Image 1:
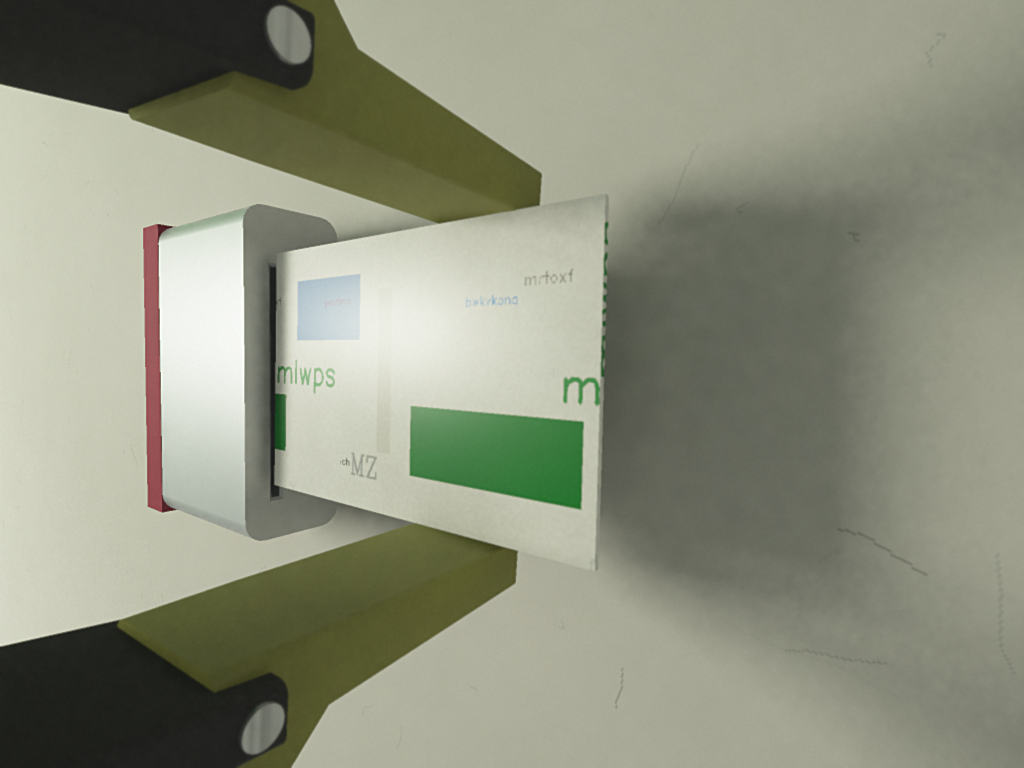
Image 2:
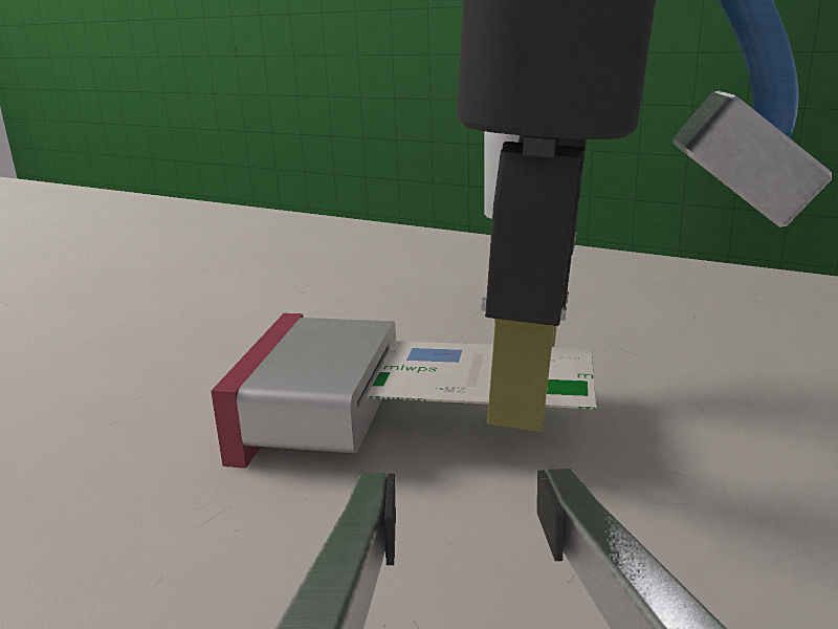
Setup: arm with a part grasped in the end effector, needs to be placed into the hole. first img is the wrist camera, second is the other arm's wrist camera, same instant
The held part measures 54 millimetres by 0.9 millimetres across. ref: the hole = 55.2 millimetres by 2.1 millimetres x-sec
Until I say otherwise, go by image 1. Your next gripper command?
Move the part 3.1 mm down in the image and 1.4 mm away from the camera. Then slide it straight in.
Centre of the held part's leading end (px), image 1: (277, 370)
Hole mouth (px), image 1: (276, 382)
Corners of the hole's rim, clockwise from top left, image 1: (271, 267), (279, 268), (280, 495), (272, 496)
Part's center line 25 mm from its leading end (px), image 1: (342, 372)
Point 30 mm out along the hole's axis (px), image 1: (355, 388)
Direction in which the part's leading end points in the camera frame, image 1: [-0.79, -0.04, 0.61]
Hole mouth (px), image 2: (374, 372)
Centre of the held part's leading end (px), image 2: (382, 367)
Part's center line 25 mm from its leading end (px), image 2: (441, 369)
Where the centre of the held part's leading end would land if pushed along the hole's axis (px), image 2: (376, 367)
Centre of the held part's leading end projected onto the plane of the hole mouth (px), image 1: (271, 369)
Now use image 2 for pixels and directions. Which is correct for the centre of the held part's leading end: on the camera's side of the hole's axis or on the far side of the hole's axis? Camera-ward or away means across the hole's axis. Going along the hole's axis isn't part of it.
Far side
